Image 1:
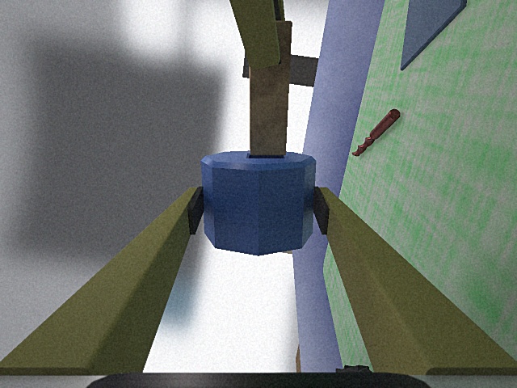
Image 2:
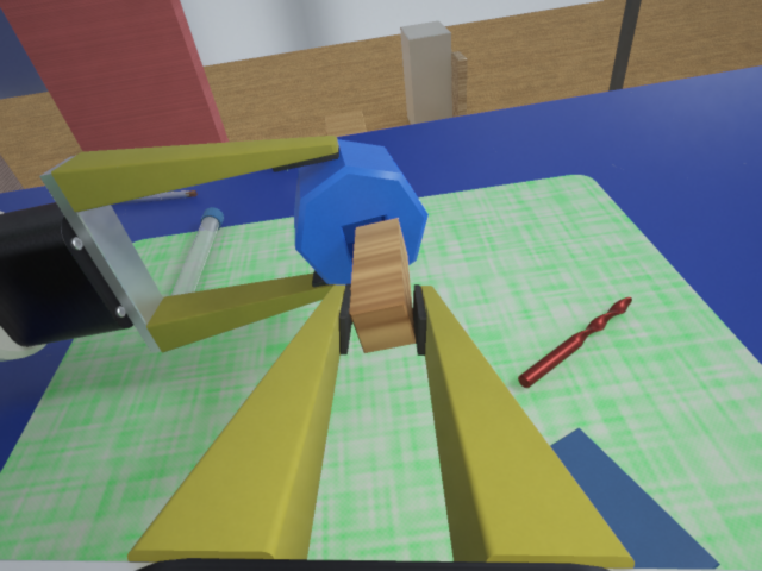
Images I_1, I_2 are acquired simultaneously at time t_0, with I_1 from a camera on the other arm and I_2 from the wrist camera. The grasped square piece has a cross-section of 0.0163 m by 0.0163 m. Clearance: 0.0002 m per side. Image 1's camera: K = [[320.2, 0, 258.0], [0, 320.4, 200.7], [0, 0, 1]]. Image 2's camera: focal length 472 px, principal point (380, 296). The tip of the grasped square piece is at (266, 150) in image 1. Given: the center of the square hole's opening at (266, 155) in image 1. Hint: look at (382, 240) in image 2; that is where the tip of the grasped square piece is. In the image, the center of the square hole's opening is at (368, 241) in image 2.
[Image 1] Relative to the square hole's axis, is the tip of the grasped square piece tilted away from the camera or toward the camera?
away
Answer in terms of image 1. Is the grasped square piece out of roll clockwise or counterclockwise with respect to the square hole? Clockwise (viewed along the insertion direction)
counterclockwise
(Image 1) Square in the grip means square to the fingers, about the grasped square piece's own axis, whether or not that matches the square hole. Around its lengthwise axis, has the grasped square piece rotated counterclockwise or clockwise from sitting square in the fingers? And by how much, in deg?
15° counterclockwise
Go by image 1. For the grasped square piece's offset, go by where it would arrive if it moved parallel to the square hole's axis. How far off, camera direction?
5 mm too far from the camera.
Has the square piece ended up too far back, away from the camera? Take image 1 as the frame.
Yes
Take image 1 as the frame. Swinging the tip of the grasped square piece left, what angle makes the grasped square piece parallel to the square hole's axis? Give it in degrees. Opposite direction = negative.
-1
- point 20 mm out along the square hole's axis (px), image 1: (267, 110)
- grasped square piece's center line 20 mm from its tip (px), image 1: (267, 107)
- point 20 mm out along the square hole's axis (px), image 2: (376, 266)
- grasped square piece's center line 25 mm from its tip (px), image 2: (382, 275)
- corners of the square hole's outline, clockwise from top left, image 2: (342, 228), (385, 216), (393, 254), (352, 265)
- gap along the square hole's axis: 2 mm
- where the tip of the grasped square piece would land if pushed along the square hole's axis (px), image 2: (381, 238)
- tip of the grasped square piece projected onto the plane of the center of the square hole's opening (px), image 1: (266, 154)
